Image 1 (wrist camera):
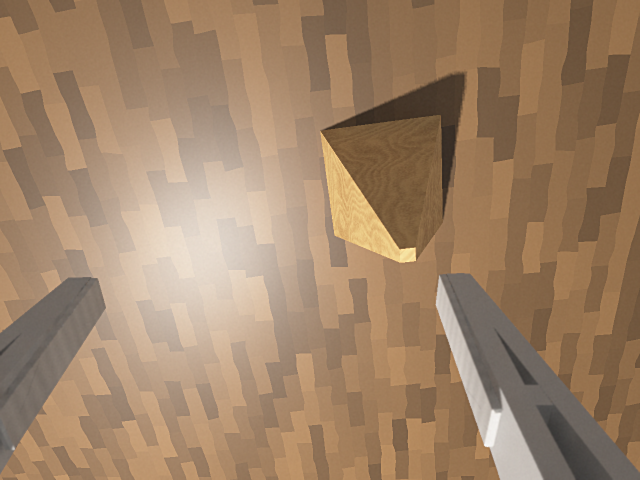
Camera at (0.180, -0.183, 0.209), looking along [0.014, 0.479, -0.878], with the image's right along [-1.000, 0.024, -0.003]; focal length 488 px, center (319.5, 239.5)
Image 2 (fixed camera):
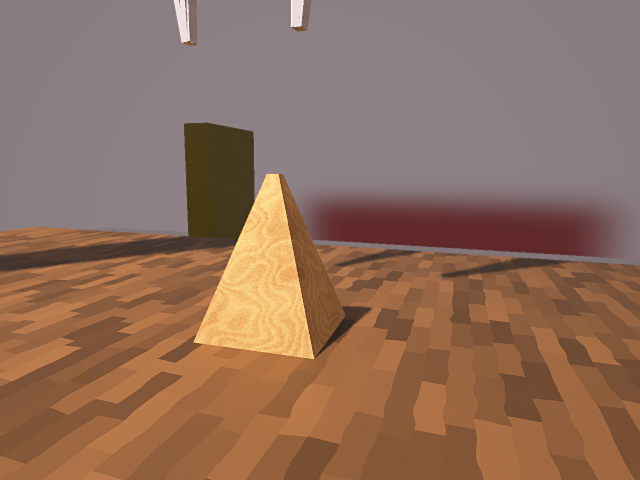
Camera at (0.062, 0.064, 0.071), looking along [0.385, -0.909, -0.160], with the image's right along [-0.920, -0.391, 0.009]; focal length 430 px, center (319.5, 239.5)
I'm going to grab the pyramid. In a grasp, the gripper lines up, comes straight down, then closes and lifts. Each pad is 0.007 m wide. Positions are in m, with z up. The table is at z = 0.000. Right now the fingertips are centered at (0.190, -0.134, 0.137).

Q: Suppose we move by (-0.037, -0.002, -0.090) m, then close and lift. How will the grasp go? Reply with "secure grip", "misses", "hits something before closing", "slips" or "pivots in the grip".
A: misses

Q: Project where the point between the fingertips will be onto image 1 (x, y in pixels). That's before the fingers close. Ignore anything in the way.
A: (402, 132)

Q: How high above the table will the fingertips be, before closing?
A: 0.047 m

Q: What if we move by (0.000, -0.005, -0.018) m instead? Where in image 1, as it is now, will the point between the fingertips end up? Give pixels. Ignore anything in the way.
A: (275, 221)

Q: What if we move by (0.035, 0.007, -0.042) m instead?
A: (154, 225)
